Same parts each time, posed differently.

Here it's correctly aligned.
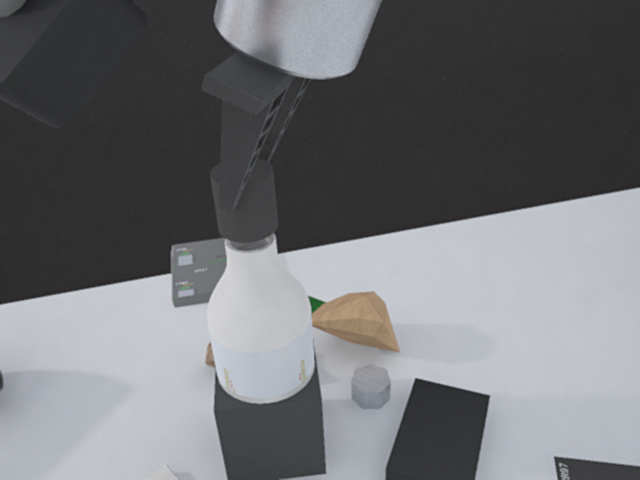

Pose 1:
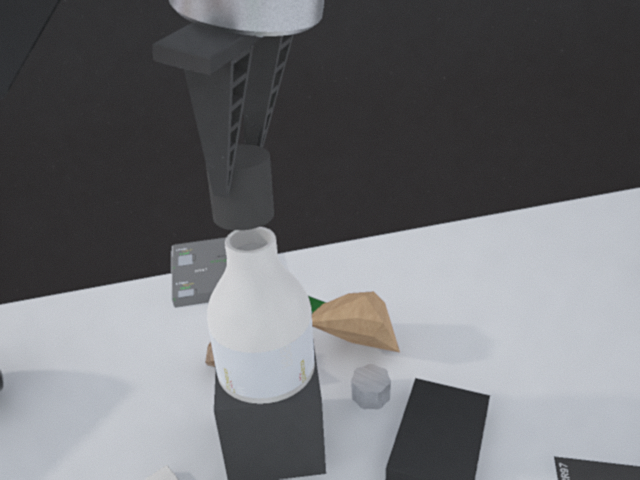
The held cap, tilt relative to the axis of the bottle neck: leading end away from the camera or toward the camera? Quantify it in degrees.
toward, 3 degrees

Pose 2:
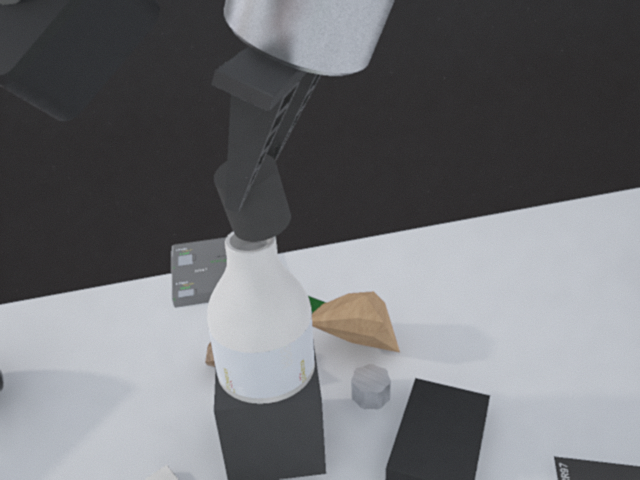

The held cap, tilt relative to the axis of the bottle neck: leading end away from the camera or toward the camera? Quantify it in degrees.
away, 6 degrees
